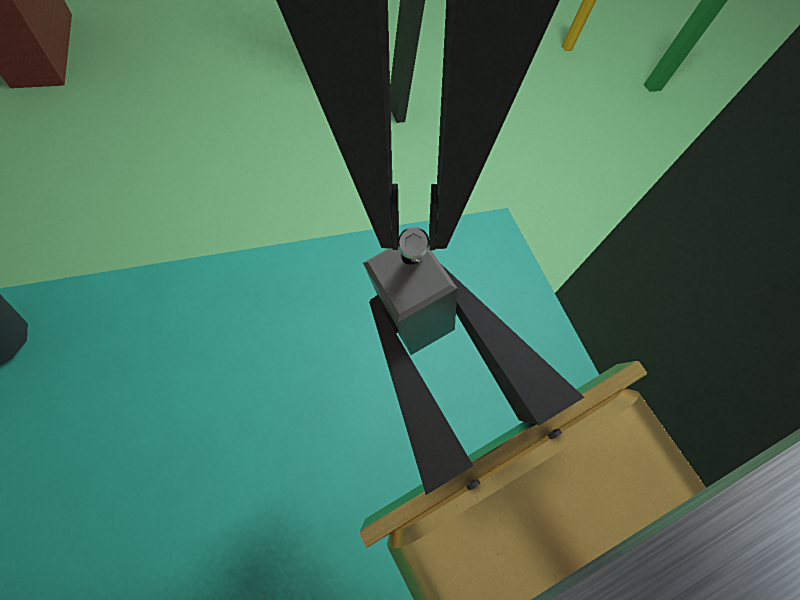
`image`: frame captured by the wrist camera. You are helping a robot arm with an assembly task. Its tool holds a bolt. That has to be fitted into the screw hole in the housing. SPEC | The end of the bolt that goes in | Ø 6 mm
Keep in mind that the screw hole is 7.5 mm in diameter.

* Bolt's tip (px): [416, 254]
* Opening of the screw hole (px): [411, 255]
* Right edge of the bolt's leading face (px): [424, 252]
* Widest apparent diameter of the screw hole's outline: 21 px
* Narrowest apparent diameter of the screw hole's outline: 18 px
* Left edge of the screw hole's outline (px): [400, 257]
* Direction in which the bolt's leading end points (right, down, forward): [0.08, 0.02, 1.00]
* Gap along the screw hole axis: 1.5 mm
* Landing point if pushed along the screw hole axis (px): [417, 256]
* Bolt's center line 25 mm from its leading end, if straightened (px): [411, 216]
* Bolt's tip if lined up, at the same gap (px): [410, 253]
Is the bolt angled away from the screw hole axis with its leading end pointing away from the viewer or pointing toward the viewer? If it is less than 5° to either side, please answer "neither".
Away
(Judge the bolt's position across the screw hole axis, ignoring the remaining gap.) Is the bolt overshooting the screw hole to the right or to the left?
right
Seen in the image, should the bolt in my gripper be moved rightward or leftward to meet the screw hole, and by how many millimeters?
Leftward, 2.2 mm
